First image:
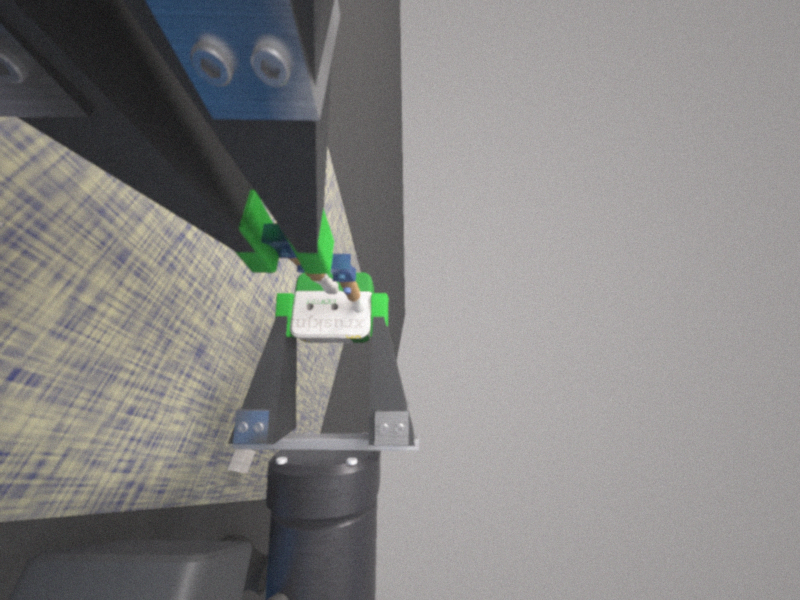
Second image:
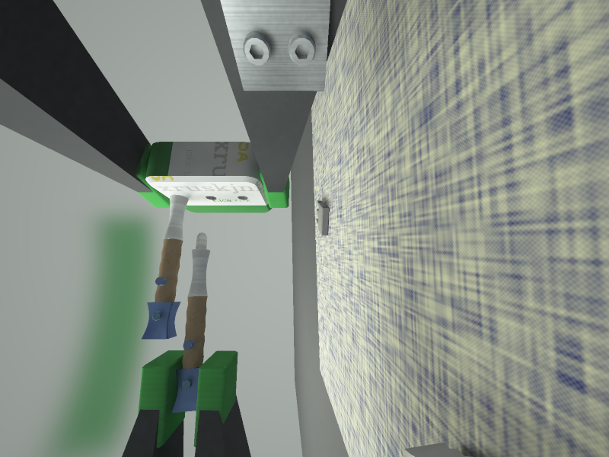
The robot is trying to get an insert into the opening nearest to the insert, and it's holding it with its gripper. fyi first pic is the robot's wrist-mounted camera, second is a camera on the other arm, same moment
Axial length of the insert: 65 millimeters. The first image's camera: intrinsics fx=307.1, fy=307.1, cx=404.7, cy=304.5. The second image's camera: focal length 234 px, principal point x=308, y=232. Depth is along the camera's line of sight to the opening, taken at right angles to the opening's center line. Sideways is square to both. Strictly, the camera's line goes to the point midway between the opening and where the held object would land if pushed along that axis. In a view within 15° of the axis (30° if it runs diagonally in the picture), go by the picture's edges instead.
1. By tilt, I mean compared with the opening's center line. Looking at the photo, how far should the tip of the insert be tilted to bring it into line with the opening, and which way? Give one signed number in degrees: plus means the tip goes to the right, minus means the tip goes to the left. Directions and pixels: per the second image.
2°
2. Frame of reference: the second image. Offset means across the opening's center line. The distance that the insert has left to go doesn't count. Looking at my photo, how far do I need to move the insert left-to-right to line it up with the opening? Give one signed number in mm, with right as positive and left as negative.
+2 mm
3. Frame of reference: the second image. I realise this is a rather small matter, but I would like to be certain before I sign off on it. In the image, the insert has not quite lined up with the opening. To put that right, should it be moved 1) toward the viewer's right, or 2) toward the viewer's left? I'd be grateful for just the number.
1
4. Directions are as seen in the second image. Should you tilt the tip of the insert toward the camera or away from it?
toward
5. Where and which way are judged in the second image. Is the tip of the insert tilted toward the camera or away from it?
away
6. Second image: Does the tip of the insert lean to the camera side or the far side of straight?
It leans to the far side, by 5°.
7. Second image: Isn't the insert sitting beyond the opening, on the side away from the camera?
Yes
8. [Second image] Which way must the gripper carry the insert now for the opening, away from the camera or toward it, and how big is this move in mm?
Toward the camera, 4 mm.
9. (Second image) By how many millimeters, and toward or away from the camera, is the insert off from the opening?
4 mm away from the camera.
